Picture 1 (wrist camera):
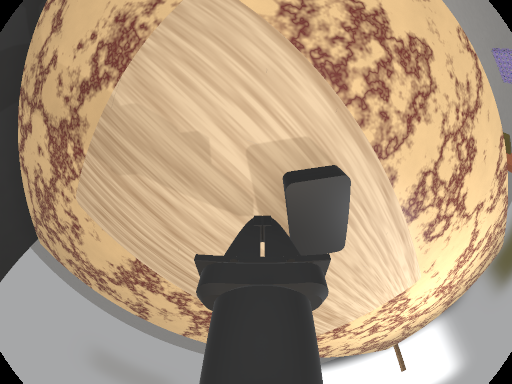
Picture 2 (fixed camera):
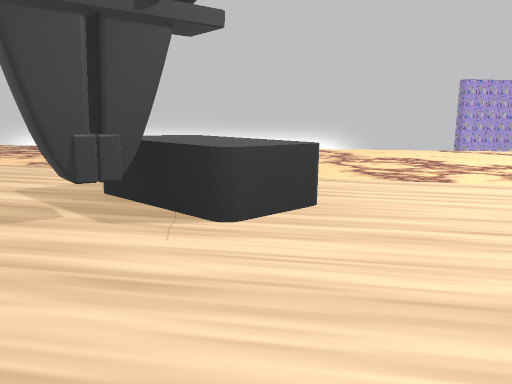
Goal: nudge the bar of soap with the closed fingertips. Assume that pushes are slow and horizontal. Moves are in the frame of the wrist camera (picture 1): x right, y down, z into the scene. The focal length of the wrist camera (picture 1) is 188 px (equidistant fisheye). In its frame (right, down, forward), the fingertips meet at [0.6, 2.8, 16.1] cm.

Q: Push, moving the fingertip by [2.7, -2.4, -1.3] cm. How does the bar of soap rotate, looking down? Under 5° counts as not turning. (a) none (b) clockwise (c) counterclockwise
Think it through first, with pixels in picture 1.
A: The push goes from [262, 223] to [296, 196].
In picture 1, it goes mostly right.
The center of mass is at [316, 215].
The push's line passes above the center of mass.
Pushing right, above the center of mass, turns it clockwise.
Answer: b

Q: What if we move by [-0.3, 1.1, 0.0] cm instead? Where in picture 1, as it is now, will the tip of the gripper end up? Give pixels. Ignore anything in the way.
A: [259, 236]
